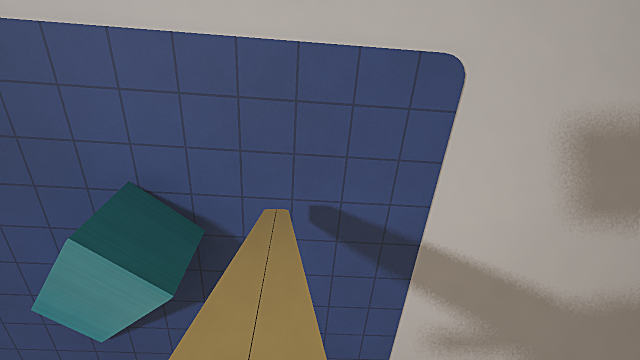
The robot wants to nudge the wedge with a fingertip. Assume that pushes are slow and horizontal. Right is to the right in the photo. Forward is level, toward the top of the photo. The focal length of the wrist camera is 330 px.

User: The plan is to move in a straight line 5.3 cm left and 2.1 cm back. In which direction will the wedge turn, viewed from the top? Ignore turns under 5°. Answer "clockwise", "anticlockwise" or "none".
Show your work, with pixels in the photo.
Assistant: The push goes from [277, 216] to [136, 266].
In the photo, it goes mostly left.
The center of mass is at [114, 273]. Projected to the push's height, it's at [109, 279].
The push's line passes through the center of mass.
Pushing left, through the center of mass, slides it with almost no turn.
Answer: none
